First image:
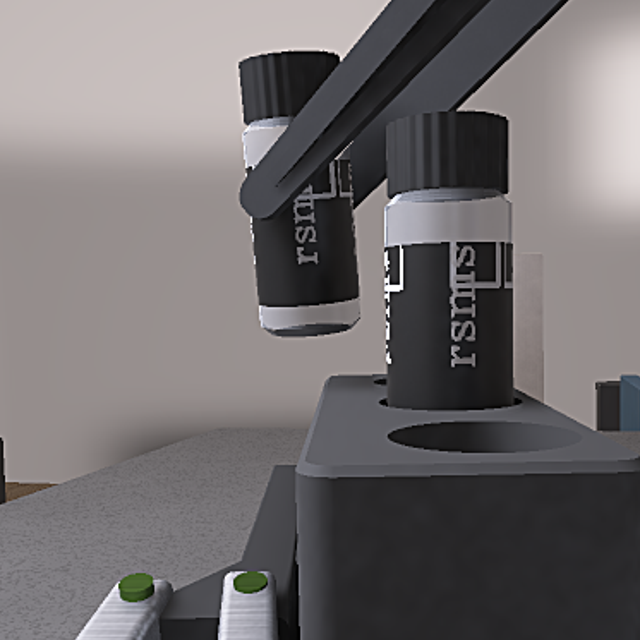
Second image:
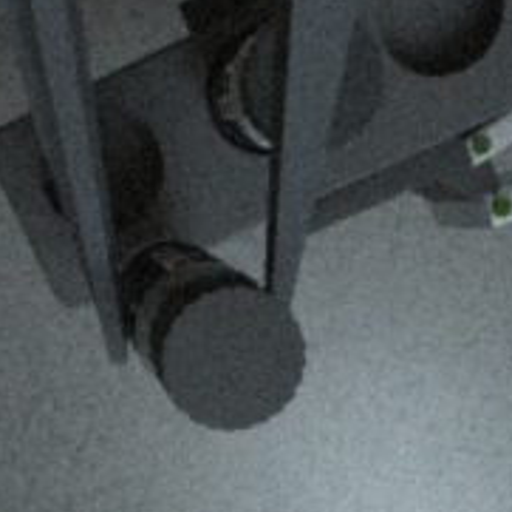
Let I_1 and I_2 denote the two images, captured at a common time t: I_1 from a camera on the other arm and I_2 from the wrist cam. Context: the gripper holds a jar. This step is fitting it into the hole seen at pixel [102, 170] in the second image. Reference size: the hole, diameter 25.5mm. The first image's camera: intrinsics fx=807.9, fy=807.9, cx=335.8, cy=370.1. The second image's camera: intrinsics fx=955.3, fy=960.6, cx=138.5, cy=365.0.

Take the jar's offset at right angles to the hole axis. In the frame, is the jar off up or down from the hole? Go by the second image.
down
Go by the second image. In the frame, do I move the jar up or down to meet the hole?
up
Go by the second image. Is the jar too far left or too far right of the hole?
right
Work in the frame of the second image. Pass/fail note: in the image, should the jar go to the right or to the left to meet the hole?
To the left
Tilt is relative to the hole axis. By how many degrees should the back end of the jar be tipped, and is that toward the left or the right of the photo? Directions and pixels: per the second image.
7.3°, toward the left.
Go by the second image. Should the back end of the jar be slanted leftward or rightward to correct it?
It should be slanted leftward.
